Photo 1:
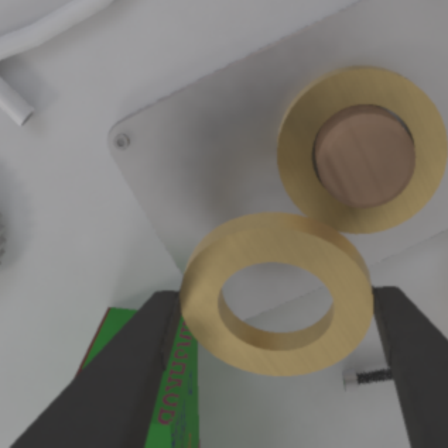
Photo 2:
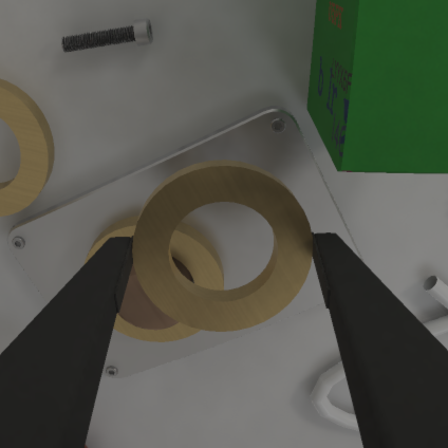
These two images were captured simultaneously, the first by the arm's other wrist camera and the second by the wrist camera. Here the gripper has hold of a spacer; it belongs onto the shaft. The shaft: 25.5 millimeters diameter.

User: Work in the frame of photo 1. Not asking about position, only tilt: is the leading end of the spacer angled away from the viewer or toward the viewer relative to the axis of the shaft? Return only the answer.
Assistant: toward
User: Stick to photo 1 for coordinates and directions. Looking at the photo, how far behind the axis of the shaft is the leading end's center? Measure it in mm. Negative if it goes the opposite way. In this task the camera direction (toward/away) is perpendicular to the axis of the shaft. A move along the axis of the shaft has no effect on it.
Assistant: +24.7
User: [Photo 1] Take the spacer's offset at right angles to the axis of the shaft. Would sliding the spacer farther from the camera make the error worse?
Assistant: Yes
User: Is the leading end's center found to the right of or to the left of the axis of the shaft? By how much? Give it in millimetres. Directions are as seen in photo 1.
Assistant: left, 27.4 mm
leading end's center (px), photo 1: x=277, y=291
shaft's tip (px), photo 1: x=368, y=164
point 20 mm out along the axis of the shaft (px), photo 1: x=380, y=191
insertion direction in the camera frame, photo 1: [-0.04, -0.22, 0.98]
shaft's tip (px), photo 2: x=149, y=301
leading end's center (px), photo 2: x=221, y=243
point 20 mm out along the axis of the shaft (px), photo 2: x=140, y=341
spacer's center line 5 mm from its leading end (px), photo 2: x=223, y=250
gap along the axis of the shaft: 13.2 mm
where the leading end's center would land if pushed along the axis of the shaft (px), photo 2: x=222, y=221
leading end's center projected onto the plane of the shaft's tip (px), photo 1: x=277, y=267
